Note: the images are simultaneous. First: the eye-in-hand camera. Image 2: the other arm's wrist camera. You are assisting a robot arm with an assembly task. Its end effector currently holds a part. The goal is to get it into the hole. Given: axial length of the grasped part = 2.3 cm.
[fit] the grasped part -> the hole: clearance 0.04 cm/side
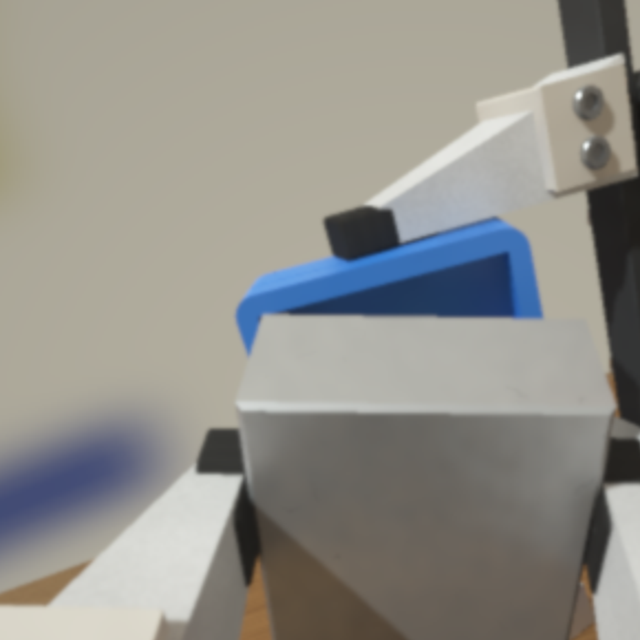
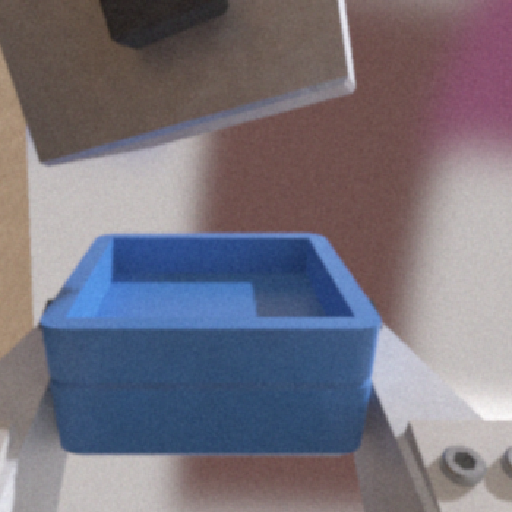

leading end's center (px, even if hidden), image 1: (422, 445)
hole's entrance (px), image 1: (414, 405)
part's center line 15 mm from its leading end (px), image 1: (422, 509)
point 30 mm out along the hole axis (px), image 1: (425, 467)
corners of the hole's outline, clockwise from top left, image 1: (257, 317), (508, 251), (553, 483), (331, 539)
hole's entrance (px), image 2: (210, 270)
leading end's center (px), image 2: (219, 125)
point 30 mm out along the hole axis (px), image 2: (210, 91)
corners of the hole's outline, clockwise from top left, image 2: (112, 237), (308, 237), (356, 317), (65, 317)
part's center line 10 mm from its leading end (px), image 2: (205, 58)
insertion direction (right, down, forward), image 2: [0.00, 0.89, 0.46]
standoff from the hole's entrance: 25 mm
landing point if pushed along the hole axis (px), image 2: (218, 270)
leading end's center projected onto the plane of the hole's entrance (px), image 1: (413, 396)

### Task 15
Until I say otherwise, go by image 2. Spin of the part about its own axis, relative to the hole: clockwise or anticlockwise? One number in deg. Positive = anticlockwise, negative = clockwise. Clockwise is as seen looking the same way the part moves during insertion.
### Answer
-14

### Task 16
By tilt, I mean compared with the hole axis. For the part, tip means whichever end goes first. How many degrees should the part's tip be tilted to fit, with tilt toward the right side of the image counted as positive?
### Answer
-14°

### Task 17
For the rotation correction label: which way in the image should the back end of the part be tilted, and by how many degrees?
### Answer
Right, 14°

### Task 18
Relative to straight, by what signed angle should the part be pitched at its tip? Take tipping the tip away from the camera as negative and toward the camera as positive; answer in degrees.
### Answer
-7°

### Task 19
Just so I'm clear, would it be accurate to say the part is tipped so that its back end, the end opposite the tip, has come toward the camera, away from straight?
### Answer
No

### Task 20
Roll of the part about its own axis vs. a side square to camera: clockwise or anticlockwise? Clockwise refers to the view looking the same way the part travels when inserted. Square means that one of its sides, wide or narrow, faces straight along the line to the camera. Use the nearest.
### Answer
clockwise

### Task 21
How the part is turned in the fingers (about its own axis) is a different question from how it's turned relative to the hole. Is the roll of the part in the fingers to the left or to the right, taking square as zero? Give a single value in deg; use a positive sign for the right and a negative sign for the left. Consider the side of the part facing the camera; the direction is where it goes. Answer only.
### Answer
0

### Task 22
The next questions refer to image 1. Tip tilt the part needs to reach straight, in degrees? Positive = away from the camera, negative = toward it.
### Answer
+14°

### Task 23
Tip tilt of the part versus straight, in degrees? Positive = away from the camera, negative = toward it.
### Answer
-14°

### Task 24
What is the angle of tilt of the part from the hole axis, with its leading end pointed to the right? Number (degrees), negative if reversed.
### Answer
6

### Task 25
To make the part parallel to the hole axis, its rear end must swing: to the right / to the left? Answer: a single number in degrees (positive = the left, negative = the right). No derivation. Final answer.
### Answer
-6
